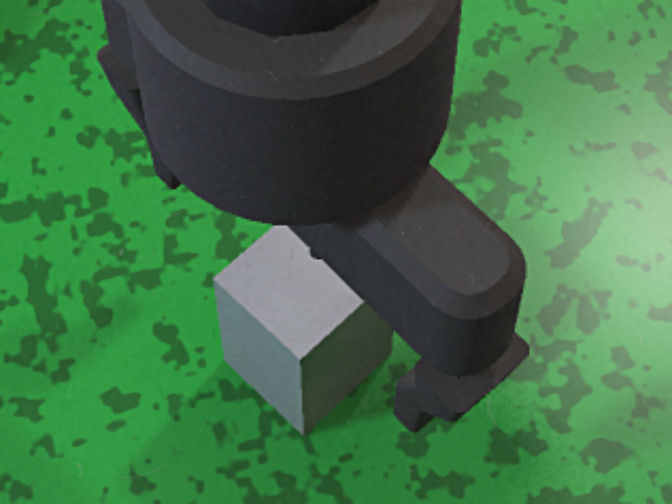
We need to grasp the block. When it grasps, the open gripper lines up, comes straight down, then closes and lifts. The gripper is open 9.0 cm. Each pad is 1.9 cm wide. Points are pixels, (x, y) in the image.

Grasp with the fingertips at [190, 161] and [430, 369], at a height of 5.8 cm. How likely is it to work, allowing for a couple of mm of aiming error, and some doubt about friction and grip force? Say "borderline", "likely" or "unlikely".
unlikely
